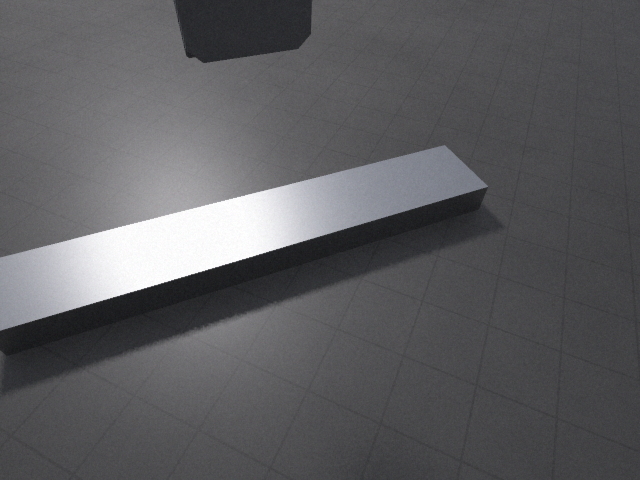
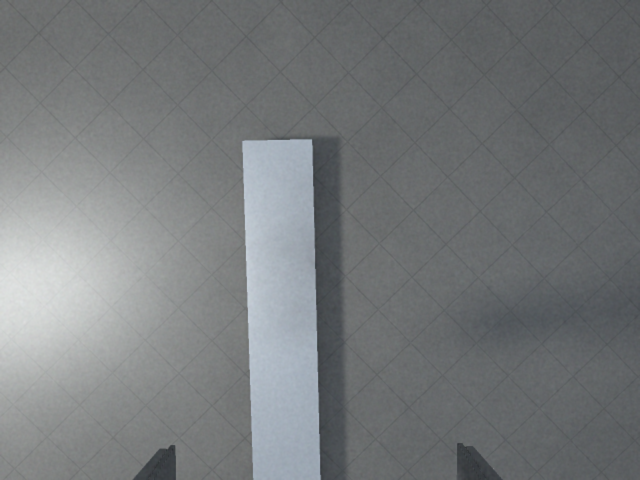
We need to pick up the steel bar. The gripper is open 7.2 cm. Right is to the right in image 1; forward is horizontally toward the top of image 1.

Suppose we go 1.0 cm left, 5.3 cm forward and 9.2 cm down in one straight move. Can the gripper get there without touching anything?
No.
